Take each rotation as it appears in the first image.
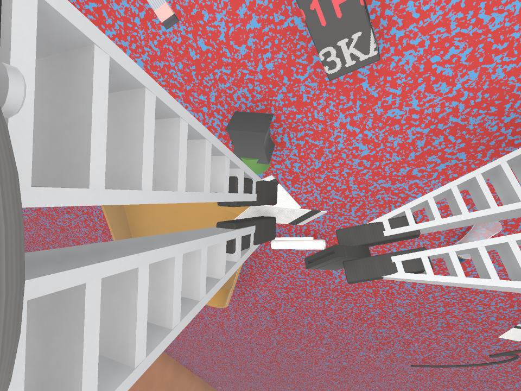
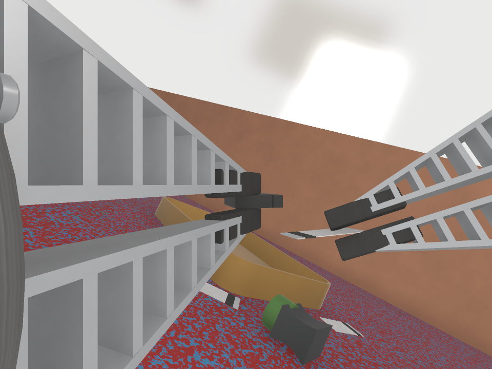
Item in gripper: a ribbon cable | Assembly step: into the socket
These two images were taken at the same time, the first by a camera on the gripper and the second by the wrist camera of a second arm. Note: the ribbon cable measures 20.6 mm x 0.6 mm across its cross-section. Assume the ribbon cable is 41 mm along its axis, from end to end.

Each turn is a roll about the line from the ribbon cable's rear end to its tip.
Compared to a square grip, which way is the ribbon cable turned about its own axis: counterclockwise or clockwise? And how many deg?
25.0 deg counterclockwise
